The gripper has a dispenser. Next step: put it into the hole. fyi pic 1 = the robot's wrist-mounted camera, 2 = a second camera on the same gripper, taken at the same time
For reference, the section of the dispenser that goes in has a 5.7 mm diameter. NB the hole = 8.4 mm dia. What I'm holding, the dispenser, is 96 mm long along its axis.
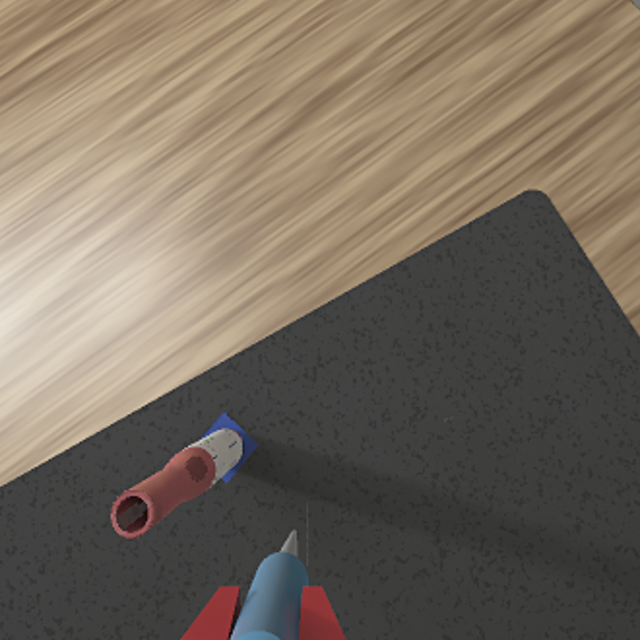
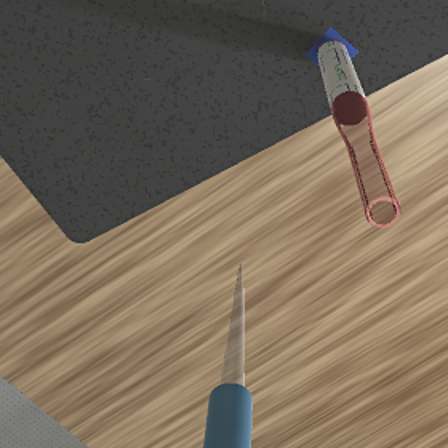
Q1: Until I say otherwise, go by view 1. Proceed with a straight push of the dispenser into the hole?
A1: No. Shift the dispenser 42.8 mm left. Then slide it straight in.
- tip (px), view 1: [294, 532]
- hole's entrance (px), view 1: [132, 514]
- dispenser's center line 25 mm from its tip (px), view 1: [288, 555]
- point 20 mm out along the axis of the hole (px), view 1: [110, 529]
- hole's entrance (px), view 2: [383, 212]
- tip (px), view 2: [241, 265]
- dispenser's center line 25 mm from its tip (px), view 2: [236, 328]
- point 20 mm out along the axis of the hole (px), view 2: [395, 248]
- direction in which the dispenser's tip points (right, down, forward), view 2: [0.00, -0.33, 0.94]
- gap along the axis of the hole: 26.3 mm
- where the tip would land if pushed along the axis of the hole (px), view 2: [243, 215]
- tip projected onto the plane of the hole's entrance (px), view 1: [301, 512]
